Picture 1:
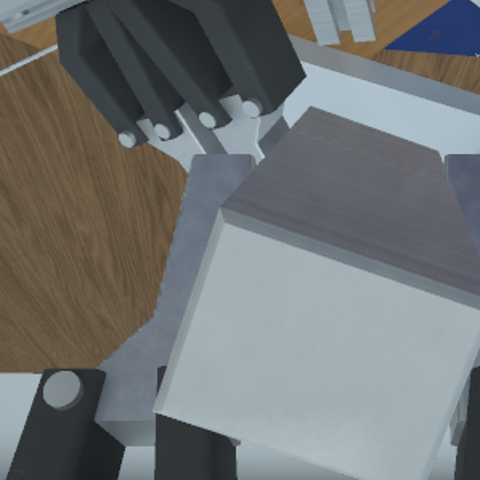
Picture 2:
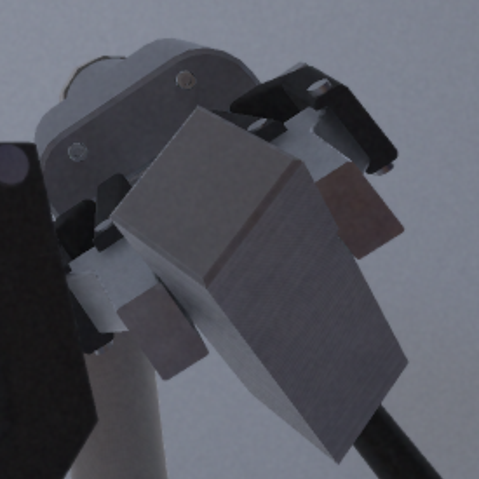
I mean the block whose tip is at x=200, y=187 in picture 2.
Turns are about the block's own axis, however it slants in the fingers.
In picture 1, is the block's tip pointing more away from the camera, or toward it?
Away
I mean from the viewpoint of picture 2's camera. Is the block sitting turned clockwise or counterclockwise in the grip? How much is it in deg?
20° counterclockwise
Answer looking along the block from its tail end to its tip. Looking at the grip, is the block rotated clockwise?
Yes
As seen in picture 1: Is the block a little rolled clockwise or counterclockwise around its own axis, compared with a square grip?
Clockwise
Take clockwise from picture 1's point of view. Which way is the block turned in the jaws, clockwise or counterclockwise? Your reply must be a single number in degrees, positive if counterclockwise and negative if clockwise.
-20
